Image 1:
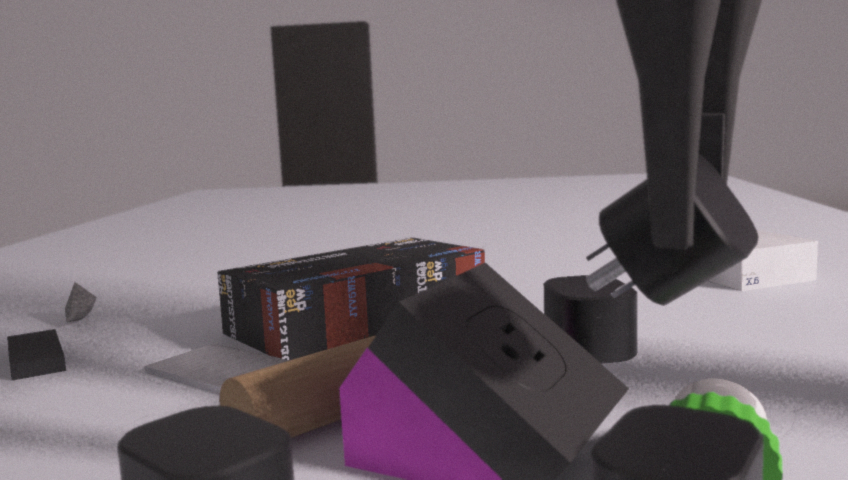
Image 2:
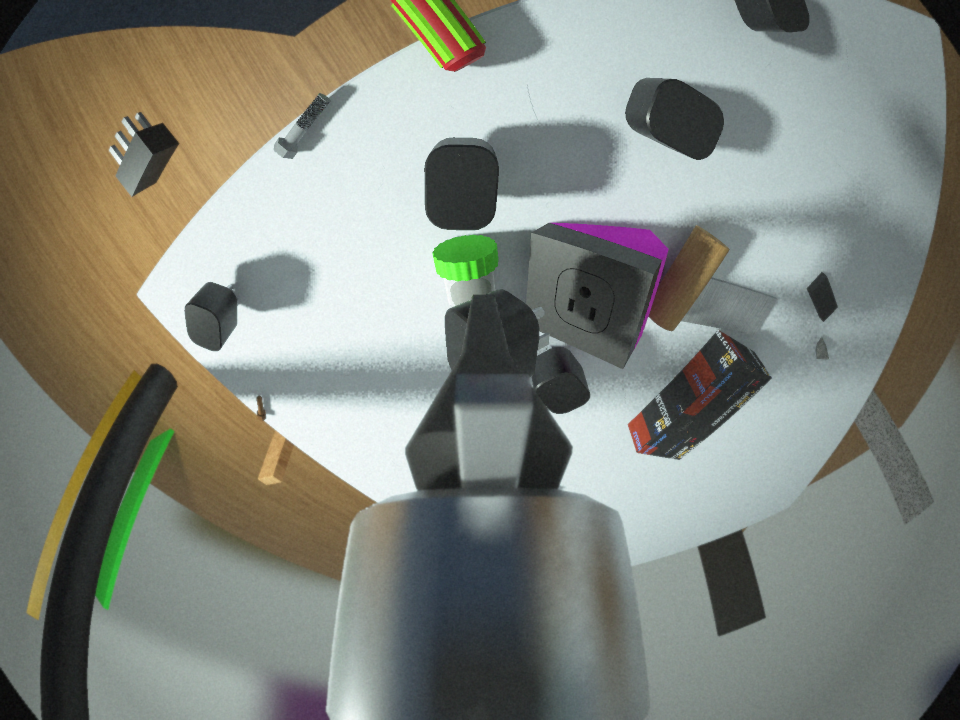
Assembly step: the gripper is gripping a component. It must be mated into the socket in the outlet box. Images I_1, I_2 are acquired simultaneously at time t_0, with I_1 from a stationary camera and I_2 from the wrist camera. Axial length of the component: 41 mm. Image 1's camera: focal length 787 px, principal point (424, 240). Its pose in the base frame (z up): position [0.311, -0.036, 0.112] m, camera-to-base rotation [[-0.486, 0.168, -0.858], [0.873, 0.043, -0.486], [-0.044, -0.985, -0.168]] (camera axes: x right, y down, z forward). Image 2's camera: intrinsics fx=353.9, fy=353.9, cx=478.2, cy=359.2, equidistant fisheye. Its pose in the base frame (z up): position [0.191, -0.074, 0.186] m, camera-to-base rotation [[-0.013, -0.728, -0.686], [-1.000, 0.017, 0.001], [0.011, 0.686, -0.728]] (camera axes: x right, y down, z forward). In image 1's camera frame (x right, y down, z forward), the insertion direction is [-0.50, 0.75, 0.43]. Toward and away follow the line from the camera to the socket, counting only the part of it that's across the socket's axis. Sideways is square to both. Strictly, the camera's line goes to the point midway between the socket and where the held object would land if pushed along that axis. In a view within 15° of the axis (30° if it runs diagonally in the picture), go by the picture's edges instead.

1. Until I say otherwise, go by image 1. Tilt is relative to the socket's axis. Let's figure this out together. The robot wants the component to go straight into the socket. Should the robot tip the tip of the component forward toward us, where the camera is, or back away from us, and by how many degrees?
Forward toward us, 3 degrees.
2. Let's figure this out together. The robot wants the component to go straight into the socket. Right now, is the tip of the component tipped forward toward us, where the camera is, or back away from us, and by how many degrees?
Back away from us, 3 degrees.
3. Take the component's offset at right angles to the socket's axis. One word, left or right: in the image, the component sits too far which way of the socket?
right
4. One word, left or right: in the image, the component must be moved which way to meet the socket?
left
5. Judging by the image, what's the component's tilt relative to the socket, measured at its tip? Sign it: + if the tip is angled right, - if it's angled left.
-17°
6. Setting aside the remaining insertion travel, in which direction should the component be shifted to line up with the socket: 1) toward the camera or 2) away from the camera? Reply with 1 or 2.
2
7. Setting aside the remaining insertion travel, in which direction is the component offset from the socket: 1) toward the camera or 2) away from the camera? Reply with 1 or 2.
1
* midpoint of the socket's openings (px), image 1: (517, 346)
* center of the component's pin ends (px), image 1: (596, 279)
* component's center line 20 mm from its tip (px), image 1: (654, 242)
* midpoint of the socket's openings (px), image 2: (583, 301)
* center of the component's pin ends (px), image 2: (540, 322)
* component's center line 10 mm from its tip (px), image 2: (523, 329)
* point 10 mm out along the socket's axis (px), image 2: (575, 310)
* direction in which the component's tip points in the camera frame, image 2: [0.81, -0.40, 0.43]
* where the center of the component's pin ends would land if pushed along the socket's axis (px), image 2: (573, 289)
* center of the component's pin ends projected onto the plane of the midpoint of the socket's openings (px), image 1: (526, 365)
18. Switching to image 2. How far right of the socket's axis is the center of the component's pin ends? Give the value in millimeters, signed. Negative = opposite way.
-8
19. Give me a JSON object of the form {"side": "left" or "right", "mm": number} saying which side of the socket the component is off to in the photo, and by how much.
{"side": "left", "mm": 8}
